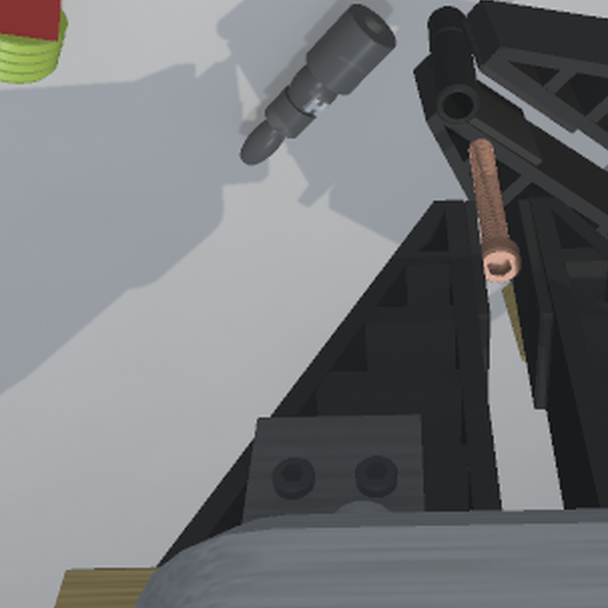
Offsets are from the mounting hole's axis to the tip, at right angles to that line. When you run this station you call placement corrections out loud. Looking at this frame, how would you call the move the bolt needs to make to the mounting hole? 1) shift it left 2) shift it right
1

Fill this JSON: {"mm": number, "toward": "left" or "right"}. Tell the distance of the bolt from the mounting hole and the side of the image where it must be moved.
{"mm": 3, "toward": "left"}

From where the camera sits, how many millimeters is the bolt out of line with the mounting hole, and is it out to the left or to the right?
3 mm, to the right

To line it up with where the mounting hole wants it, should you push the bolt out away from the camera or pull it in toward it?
Pull in

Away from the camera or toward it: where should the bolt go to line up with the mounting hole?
Toward it
